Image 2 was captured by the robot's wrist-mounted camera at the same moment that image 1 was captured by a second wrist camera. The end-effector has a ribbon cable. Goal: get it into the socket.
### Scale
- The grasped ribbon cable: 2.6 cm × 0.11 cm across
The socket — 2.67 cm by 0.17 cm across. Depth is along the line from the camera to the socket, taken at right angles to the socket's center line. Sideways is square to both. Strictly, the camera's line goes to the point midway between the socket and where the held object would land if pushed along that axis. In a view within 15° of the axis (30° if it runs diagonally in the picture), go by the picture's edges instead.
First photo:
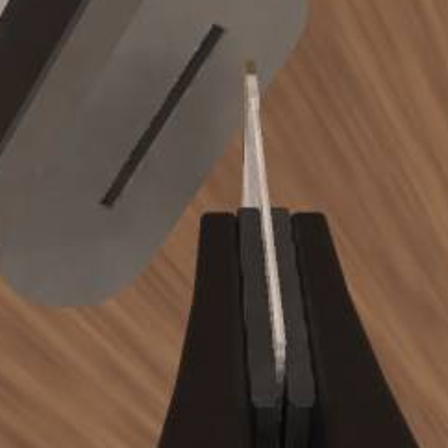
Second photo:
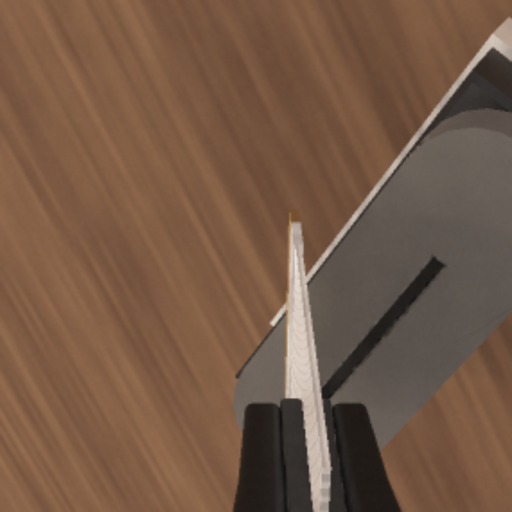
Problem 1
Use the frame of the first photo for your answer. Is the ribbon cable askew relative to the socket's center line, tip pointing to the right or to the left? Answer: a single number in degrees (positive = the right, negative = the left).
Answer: +15

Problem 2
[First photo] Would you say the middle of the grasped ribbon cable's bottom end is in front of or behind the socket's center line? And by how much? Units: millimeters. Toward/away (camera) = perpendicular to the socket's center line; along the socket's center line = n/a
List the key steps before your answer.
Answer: The first photo: tip at (246, 158), socket at (161, 120)
The second photo: tip at (290, 310), socket at (371, 340)
Let g be the gap along the axis, d the offset away from the first photo's camera, and s the offset to the right in the first photo
s ≈ 6.1 mm
In the first photo it looks 9.2 mm out along the axis: 0.6 g + 0.8 d - 0.03 s = 9.2
In the second photo it looks 1.7 mm out along the axis: 0.44 g - 0.57 d + 0.7 s = 1.7
Solving: g = 4.7 mm, d = 8.2 mm
=> Behind, 8.2 mm

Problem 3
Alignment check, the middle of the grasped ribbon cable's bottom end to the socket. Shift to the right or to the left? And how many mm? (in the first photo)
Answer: Left, 6.1 mm

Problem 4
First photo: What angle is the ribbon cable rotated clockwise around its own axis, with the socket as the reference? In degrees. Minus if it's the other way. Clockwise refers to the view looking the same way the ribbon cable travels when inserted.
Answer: -33

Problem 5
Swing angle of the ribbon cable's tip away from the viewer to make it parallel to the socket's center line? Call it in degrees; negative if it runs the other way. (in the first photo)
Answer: -14

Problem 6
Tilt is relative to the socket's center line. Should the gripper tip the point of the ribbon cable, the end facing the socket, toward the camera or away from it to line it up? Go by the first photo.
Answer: Toward the camera
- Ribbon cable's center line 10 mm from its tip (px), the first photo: (250, 203)
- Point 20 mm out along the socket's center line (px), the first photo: (220, 220)
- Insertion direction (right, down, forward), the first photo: [-0.34, -0.56, 0.76]
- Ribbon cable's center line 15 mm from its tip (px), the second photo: (297, 374)
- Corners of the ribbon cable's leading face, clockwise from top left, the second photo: (289, 209), (298, 209), (292, 400), (283, 400)
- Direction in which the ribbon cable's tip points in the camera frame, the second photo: [0.00, -0.51, 0.86]
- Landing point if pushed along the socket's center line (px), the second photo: (301, 296)
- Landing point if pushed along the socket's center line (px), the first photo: (232, 137)

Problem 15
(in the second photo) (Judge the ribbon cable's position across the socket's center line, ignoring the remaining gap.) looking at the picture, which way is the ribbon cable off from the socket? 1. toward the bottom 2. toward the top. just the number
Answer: 2
